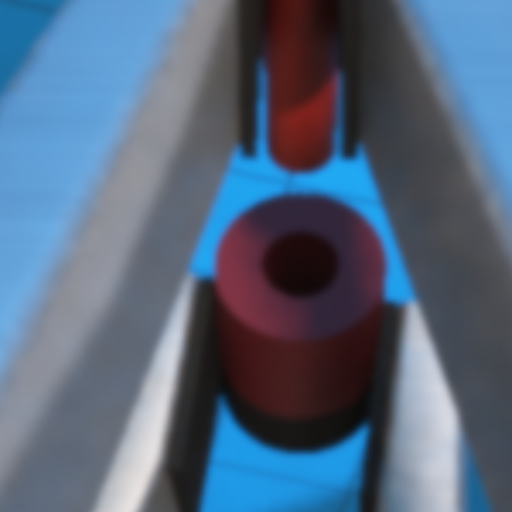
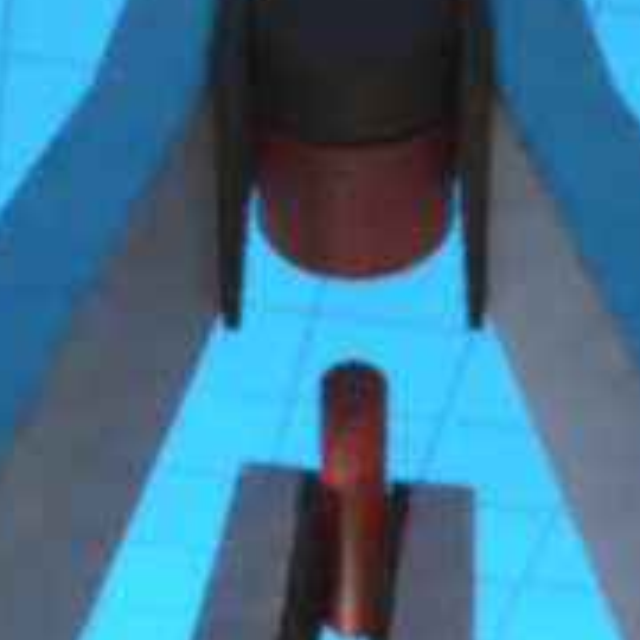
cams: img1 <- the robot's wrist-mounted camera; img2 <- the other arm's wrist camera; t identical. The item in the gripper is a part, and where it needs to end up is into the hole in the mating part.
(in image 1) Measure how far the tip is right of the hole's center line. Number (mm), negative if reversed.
0.1
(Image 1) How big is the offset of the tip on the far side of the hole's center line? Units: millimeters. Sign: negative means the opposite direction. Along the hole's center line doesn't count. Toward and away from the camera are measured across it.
-1.5
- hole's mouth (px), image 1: (300, 264)
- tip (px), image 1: (301, 145)
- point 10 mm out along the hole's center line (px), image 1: (300, 207)
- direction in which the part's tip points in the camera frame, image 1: [0.00, 0.70, 0.72]
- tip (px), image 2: (353, 386)
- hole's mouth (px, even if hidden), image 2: (355, 206)
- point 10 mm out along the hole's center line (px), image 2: (356, 285)
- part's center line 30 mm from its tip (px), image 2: (354, 577)
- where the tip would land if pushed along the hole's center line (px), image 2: (351, 219)
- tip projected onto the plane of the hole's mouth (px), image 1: (301, 276)
